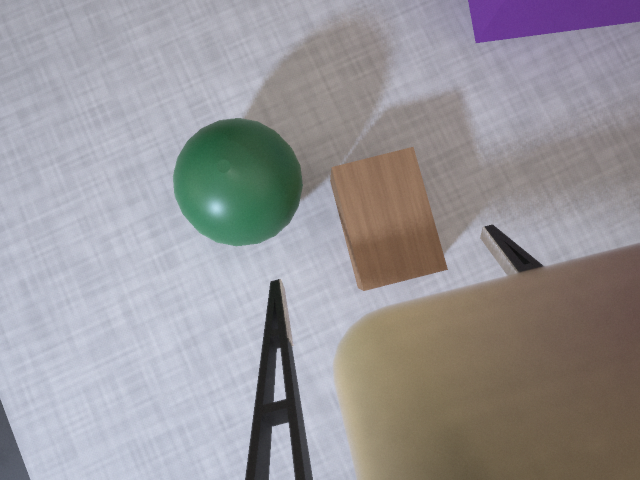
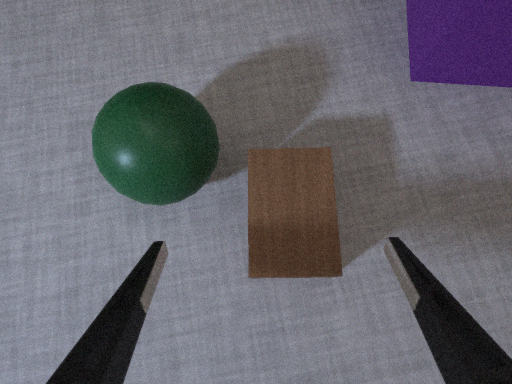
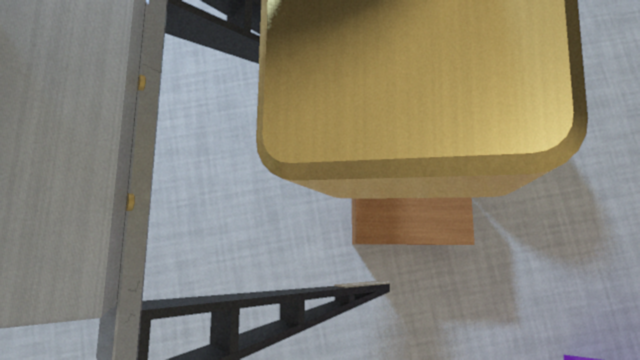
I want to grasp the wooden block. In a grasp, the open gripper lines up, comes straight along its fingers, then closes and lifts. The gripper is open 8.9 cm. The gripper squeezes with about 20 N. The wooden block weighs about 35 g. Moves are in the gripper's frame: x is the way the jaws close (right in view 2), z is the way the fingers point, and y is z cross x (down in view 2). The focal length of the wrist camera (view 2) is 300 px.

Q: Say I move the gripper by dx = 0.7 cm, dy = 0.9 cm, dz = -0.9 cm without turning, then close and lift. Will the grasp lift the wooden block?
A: No
